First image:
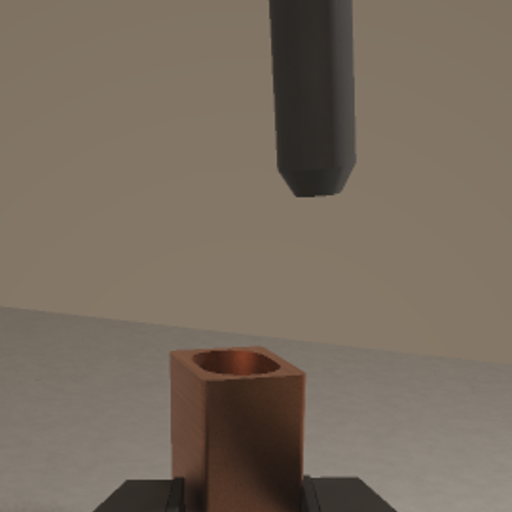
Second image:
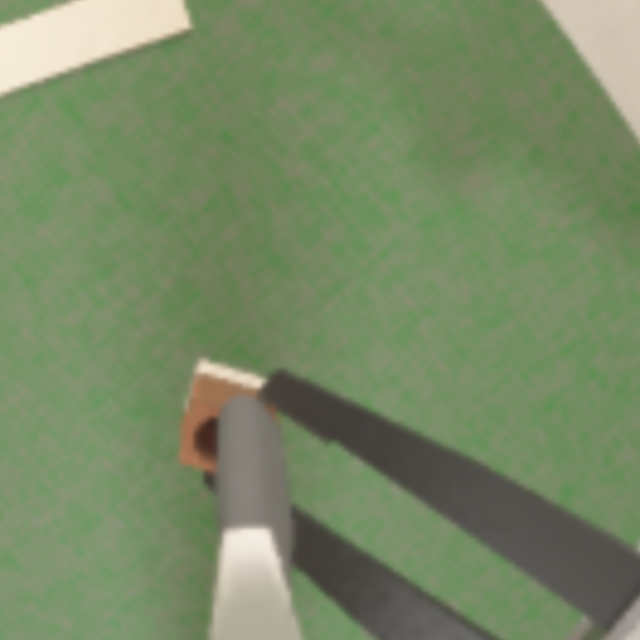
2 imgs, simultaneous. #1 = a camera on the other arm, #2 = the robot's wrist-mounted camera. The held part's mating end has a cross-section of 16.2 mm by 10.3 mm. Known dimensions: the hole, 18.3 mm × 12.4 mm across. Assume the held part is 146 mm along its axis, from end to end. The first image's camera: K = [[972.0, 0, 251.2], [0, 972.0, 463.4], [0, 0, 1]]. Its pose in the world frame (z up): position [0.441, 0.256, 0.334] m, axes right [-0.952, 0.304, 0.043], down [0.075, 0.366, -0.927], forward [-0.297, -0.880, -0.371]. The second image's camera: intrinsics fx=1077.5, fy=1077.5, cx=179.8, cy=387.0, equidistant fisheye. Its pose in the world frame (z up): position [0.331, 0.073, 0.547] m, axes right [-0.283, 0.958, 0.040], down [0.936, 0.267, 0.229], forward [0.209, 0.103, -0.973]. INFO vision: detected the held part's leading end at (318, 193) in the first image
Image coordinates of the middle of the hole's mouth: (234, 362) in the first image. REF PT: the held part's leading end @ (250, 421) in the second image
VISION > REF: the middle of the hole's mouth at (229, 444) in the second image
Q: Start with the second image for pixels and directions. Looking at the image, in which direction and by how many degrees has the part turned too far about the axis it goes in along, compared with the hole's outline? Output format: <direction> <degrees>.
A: clockwise 36

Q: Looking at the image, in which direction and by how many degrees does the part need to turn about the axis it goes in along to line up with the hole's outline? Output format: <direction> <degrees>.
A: counterclockwise 36

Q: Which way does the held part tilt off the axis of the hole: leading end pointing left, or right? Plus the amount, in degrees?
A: 1° right

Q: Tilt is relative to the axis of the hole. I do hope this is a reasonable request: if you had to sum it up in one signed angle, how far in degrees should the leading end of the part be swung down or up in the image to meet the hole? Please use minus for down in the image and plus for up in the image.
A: -4°

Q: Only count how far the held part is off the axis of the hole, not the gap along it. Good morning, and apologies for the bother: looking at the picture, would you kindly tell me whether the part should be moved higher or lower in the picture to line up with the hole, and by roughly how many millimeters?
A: Lower, by 12 mm

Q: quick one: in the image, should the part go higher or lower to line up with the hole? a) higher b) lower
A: b

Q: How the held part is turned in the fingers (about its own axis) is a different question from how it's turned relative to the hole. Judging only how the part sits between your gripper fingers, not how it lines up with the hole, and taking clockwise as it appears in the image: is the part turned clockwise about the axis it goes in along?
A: No

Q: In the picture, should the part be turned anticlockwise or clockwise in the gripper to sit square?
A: clockwise
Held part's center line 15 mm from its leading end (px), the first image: (314, 88)
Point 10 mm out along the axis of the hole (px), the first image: (235, 297)
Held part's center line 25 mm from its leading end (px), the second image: (252, 462)
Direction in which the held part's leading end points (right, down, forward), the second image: [0.05, -0.29, 0.95]
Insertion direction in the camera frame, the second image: [0.03, -0.22, 0.97]
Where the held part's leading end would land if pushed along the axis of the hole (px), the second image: (246, 395)
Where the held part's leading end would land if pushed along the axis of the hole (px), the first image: (313, 358)
